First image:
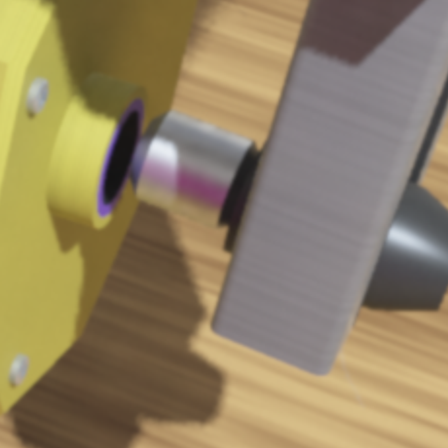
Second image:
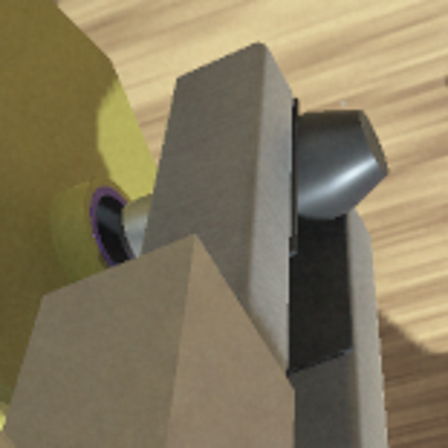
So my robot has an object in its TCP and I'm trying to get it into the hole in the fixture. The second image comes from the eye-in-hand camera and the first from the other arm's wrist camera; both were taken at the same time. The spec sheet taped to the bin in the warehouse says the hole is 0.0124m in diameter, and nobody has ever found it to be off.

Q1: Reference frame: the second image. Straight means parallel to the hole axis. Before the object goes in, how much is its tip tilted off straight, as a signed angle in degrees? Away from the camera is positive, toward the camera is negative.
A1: -5°
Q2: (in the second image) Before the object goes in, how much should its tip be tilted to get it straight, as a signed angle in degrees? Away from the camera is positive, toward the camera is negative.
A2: +5°
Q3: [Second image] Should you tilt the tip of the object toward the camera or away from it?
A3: away
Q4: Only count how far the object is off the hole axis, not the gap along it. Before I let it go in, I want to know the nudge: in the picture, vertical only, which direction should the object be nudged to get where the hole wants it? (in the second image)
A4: Up
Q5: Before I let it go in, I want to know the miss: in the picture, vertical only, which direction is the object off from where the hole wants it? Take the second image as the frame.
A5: Down
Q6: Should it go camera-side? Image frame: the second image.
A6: No.
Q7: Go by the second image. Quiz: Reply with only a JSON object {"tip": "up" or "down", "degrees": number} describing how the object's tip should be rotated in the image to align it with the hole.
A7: {"tip": "up", "degrees": 2}
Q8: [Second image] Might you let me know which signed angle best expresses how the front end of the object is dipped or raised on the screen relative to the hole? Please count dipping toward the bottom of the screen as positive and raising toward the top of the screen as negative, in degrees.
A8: +2°
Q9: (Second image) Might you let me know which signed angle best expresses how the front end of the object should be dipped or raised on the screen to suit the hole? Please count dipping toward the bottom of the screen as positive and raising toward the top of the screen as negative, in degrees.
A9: -2°
